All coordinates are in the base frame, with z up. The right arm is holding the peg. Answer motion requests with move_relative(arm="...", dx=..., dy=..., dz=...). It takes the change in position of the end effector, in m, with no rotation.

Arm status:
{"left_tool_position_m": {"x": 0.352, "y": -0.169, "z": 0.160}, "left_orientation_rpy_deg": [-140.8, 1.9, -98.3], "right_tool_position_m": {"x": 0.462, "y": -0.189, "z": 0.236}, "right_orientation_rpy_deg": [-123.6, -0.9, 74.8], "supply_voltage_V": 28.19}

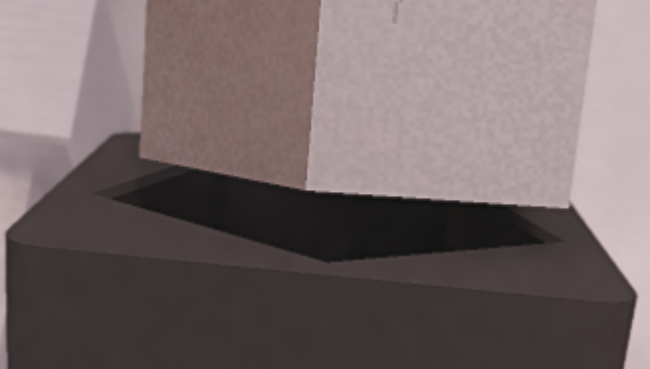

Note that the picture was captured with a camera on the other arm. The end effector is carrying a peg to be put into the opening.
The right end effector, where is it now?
{"x": 0.462, "y": -0.189, "z": 0.236}
